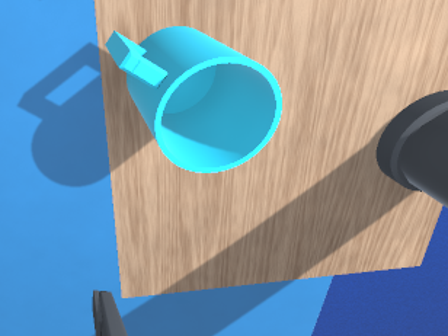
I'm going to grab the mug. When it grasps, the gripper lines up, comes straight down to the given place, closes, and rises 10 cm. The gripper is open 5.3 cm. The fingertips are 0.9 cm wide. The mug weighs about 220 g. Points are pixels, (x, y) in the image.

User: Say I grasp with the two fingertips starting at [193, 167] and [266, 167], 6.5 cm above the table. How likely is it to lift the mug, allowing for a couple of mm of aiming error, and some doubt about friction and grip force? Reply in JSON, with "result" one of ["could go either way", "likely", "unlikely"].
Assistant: {"result": "unlikely"}
